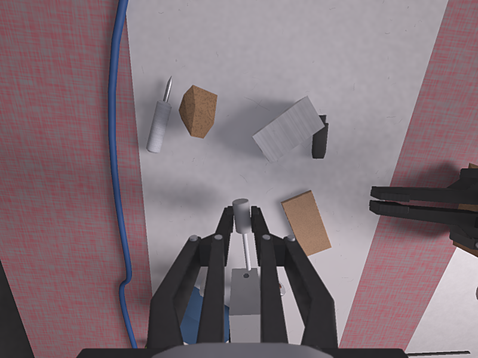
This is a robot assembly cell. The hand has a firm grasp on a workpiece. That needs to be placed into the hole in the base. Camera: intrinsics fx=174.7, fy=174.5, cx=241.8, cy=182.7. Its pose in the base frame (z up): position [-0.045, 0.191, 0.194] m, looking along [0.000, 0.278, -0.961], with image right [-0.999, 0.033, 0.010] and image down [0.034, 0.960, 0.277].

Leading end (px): (248, 269)
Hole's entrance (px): (246, 275)
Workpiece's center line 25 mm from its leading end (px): (245, 246)
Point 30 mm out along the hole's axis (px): (245, 250)
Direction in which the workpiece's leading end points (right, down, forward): [0.11, 0.97, 0.23]
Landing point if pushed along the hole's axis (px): (248, 276)
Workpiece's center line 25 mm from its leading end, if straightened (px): (248, 247)

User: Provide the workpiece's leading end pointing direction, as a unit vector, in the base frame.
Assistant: [-0.08, 1.00, 0.05]

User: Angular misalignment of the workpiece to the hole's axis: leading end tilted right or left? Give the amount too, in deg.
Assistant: 5° right

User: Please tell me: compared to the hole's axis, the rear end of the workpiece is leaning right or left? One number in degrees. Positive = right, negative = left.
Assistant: -5

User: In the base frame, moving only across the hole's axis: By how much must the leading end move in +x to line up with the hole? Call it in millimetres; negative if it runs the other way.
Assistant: 2.7

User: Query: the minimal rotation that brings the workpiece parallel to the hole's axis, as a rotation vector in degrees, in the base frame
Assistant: [-3, 0, -4]

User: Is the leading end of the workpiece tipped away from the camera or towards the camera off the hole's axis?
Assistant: Towards

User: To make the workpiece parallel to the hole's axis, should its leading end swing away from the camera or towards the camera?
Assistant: Away

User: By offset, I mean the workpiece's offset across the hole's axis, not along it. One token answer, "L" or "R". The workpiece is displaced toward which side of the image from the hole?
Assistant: R

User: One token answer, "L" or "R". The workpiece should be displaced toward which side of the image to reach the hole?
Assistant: L

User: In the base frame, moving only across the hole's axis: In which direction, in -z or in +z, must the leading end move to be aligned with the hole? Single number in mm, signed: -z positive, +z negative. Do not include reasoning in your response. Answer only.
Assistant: 1.8
